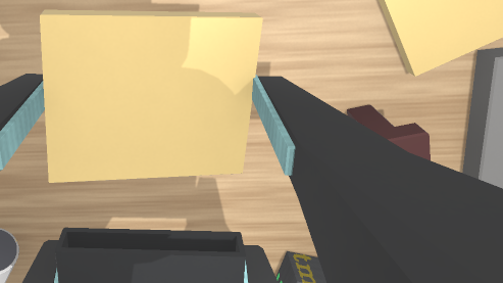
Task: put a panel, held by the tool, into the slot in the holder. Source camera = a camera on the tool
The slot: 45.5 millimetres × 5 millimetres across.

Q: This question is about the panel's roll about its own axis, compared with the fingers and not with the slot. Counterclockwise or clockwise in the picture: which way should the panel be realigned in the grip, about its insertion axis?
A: clockwise
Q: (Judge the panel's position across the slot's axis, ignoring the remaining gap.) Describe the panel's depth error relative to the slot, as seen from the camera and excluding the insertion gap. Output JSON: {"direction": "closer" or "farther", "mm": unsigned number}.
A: {"direction": "closer", "mm": 2.3}
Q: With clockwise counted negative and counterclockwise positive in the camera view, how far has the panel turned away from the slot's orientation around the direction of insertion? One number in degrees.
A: +10°
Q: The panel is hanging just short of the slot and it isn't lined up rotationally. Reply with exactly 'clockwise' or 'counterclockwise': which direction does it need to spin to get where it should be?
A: clockwise
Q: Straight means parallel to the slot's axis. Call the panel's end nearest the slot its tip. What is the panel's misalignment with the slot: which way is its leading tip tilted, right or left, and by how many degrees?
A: Left, 3 degrees
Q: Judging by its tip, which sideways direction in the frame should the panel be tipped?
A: Right
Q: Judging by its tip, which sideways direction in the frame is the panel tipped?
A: Left
